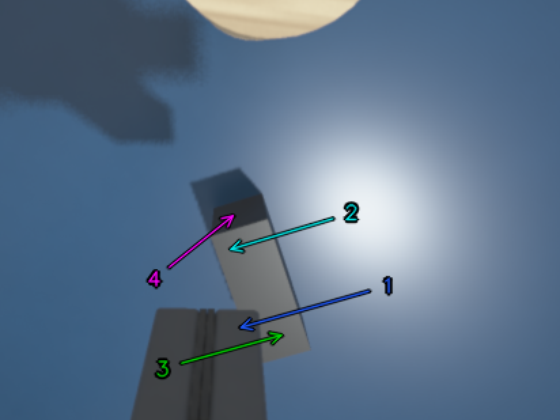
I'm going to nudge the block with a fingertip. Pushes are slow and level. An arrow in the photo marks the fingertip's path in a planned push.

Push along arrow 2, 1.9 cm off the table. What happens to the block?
It slides, and turns counterclockwise by about 50° (seen from above).
